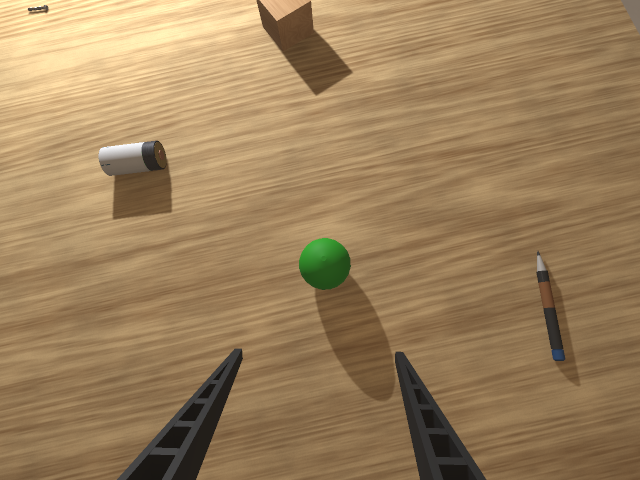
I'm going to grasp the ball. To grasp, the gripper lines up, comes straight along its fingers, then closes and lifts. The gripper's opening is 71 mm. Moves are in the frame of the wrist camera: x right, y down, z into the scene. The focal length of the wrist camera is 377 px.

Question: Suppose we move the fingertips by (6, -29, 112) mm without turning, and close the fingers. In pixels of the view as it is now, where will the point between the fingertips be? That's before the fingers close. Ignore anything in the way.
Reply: (326, 271)

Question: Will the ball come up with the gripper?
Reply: No.
